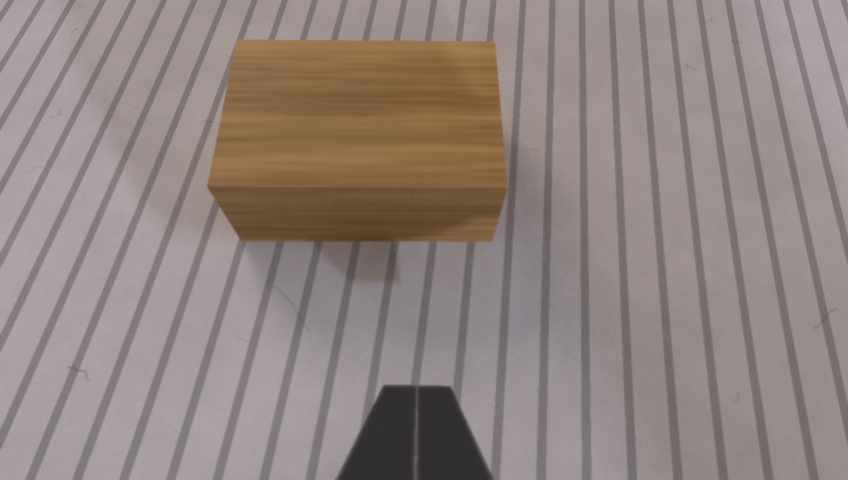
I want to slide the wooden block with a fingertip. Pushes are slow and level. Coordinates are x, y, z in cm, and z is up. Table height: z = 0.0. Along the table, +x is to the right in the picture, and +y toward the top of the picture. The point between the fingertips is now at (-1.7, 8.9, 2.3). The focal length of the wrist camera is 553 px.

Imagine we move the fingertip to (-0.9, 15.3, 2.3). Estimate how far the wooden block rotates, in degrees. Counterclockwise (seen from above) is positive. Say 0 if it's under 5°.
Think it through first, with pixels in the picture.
The push goes from (416, 402) to (448, 137).
In the picture, it goes mostly up.
The center of mass is at (366, 142). Projected to the push's height, it's at (363, 119).
The push's line passes right of the center of mass.
Pushing up, right of the center of mass, turns it counterclockwise.
Answer: 22

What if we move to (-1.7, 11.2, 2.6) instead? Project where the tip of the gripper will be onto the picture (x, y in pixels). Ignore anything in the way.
(417, 286)

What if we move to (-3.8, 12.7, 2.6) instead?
(324, 223)
